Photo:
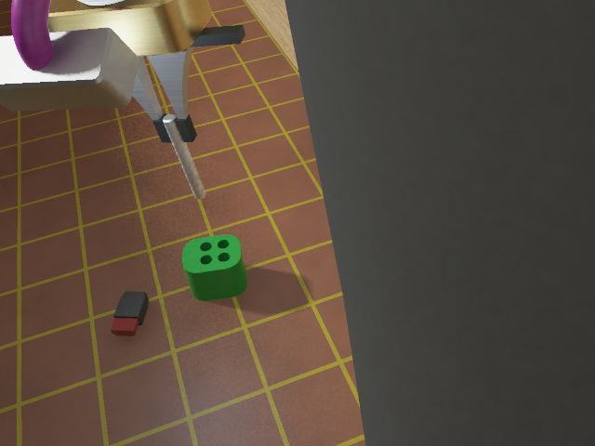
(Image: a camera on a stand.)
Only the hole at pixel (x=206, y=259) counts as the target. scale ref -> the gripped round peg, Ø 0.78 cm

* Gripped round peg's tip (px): x=200, y=196
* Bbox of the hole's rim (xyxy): [200, 255, 212, 264]
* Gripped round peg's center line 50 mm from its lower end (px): x=175, y=133
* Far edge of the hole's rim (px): x=205, y=255
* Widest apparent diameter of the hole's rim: 12 px
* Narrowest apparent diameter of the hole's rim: 9 px
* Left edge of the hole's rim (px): x=200, y=261
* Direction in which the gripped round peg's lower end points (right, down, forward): [0.18, 0.70, 0.69]
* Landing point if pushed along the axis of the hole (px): x=216, y=253
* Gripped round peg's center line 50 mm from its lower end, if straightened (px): x=184, y=133

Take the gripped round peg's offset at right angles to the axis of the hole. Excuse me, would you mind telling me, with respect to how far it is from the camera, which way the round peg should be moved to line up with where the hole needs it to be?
Nearer the camera

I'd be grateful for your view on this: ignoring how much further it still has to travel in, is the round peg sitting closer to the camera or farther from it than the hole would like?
farther

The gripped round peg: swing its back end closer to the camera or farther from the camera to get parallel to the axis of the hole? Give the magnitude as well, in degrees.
Closer, 3°

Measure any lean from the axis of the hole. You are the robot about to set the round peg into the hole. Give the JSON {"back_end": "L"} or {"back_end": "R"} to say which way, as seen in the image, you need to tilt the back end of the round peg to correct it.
{"back_end": "R"}

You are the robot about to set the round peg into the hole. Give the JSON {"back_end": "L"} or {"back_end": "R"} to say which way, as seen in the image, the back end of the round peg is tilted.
{"back_end": "L"}

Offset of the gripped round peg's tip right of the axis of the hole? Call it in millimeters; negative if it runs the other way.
+7.9

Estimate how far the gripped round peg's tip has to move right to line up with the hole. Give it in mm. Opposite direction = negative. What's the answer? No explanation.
-7.9
